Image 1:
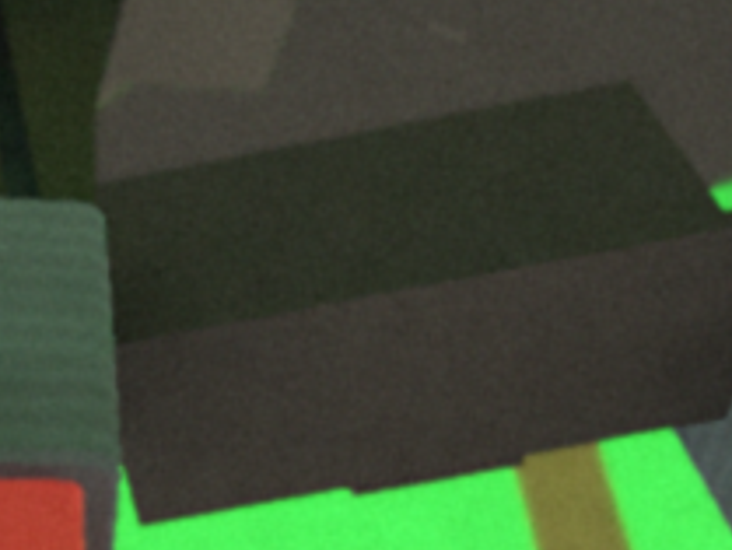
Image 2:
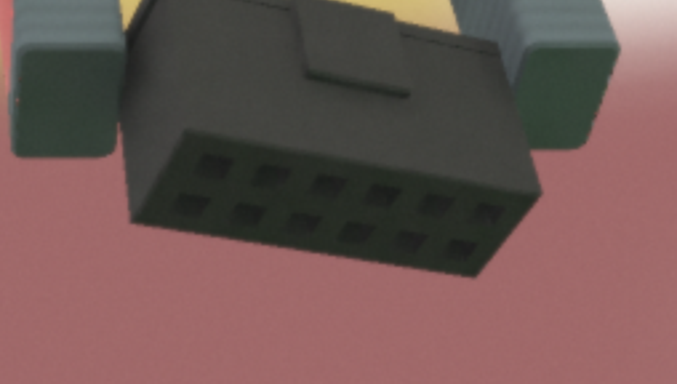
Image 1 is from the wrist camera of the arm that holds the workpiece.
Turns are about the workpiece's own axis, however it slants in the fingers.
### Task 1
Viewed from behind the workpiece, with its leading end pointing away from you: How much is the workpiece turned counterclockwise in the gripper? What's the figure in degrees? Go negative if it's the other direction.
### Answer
15.6

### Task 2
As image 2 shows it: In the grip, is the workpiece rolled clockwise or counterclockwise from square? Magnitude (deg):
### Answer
Clockwise, 15.6°

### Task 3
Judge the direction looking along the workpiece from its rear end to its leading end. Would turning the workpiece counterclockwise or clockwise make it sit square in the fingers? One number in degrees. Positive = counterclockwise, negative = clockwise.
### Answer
-15.6

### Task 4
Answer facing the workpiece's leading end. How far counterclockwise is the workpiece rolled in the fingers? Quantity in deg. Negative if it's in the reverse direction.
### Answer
-15.6
